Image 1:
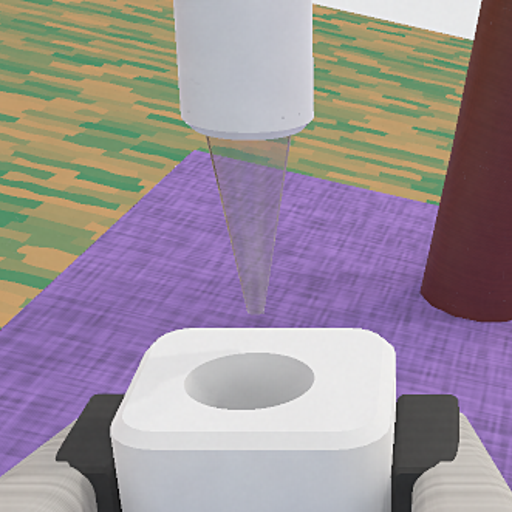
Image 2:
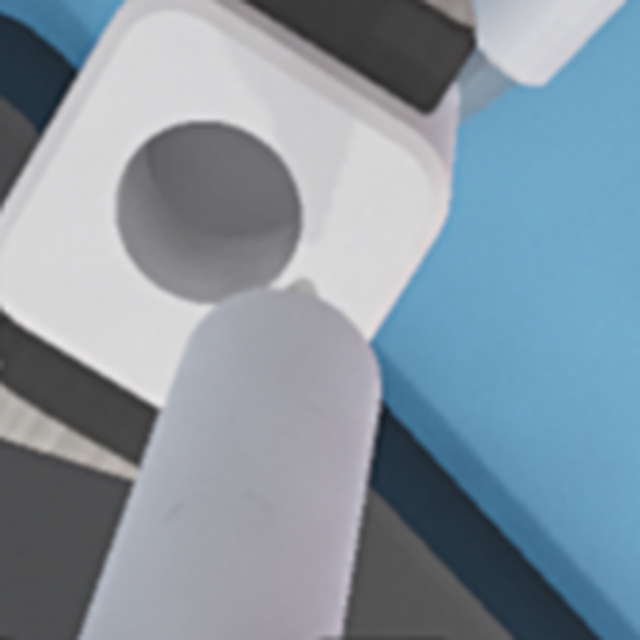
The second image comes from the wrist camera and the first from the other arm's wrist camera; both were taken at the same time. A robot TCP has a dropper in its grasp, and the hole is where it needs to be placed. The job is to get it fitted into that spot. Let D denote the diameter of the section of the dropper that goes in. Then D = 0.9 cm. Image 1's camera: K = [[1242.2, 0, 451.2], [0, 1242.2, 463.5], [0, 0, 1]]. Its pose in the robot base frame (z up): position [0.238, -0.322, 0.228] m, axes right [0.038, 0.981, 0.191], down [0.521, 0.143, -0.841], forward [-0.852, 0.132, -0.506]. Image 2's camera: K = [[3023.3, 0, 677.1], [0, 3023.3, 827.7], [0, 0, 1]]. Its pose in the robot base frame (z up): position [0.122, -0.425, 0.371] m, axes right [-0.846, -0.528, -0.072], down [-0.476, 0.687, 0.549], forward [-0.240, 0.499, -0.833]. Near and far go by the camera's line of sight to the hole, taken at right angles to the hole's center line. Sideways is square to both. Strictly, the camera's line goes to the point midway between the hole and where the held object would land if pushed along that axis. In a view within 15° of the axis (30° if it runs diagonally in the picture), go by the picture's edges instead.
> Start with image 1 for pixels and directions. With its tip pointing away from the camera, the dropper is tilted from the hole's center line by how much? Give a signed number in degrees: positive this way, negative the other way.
0
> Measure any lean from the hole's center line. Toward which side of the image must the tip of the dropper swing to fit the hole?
Right
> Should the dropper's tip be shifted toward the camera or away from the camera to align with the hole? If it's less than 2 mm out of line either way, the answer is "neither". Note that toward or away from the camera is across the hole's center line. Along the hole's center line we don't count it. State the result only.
Toward
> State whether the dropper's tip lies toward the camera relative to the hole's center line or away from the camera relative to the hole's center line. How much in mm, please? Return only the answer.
Away, 8 mm
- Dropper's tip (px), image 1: [255, 311]
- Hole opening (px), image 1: [249, 380]
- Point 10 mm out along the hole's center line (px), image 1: [242, 292]
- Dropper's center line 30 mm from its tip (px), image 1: [244, 28]
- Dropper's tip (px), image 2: [303, 289]
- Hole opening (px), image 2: [208, 213]
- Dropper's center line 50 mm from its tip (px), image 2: [238, 543]
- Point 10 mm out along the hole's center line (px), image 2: [195, 247]
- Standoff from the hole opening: 4 mm
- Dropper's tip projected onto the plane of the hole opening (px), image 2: [307, 273]
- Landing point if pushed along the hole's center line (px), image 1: [258, 346]
